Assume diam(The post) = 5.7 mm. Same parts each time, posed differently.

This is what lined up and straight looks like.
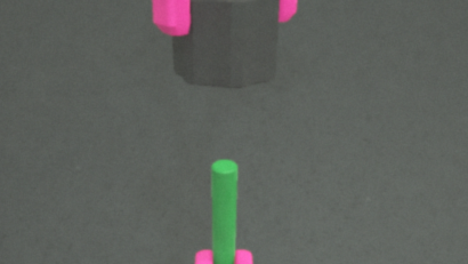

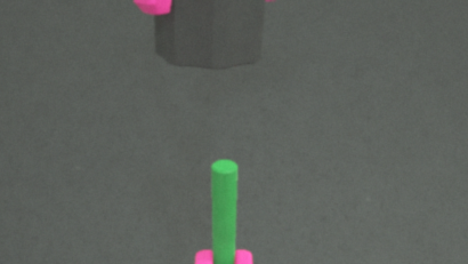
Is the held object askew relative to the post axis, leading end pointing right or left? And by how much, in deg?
left, 2°
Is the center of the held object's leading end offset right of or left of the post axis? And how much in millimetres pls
left, 3.0 mm
